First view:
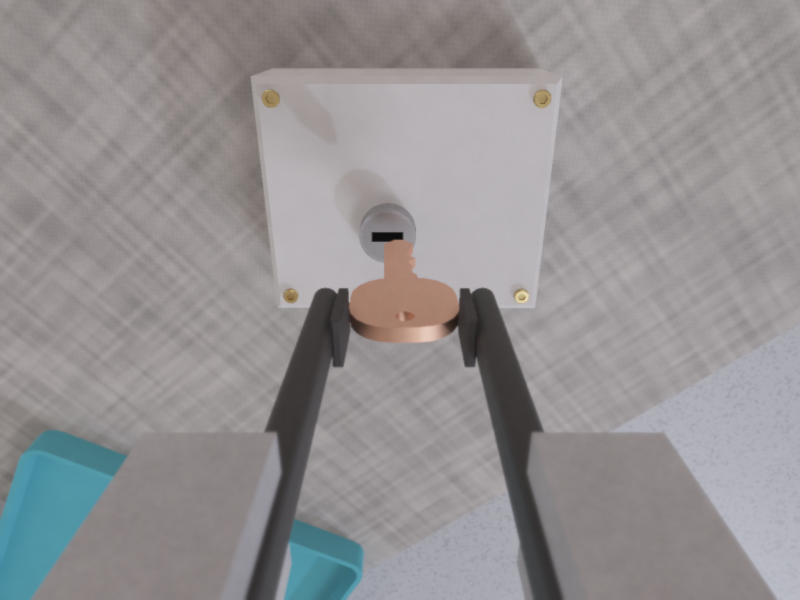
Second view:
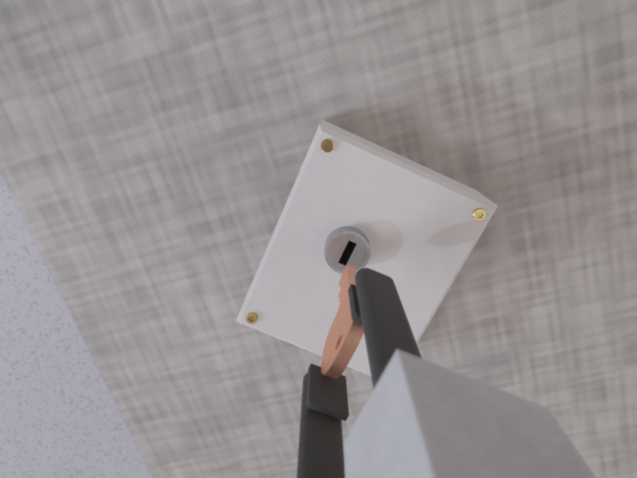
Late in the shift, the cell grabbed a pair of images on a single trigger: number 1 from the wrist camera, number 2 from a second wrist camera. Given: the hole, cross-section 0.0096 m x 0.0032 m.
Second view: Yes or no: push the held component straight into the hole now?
No. Shift the held component 0.5 mm to the right and 3.9 mm toward the viewer. Then push it straight in.

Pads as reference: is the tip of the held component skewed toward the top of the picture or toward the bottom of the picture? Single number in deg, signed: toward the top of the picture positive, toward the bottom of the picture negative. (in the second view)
2
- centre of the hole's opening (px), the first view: [387, 236]
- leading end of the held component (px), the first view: [399, 244]
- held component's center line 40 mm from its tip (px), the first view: [404, 312]
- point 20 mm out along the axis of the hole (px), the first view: [385, 263]
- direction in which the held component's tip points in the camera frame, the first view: [-0.03, -0.46, 0.89]
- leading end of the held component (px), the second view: [346, 272]
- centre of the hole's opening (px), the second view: [347, 253]
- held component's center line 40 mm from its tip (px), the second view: [345, 334]
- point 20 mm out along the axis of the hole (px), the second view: [348, 274]
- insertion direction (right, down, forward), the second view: [0.04, -0.31, 0.95]
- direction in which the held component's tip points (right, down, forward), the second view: [0.06, -0.33, 0.94]
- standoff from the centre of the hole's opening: 9.3 mm
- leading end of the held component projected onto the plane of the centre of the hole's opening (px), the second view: [346, 263]
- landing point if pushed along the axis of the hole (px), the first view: [399, 232]
